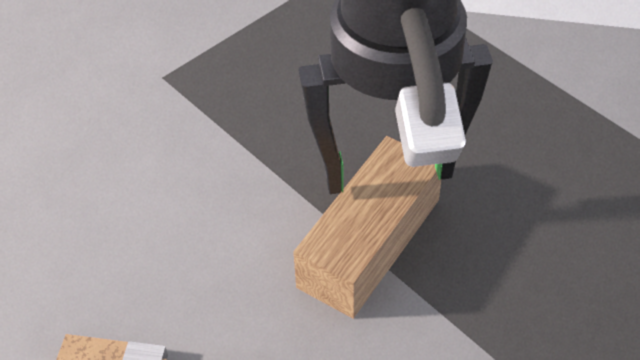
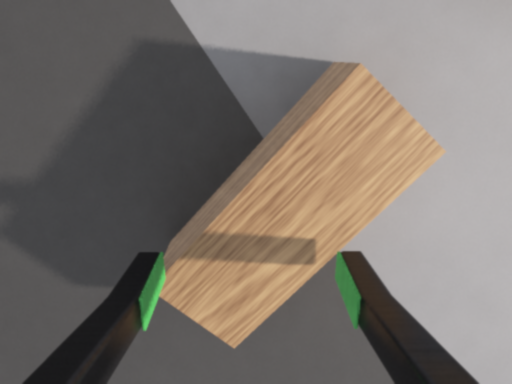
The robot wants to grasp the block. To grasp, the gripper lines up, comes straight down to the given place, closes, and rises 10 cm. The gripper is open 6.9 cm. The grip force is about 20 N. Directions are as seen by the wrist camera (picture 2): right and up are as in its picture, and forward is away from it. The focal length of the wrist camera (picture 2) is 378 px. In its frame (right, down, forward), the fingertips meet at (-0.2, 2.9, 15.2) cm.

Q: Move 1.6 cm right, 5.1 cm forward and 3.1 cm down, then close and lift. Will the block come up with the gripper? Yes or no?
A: No
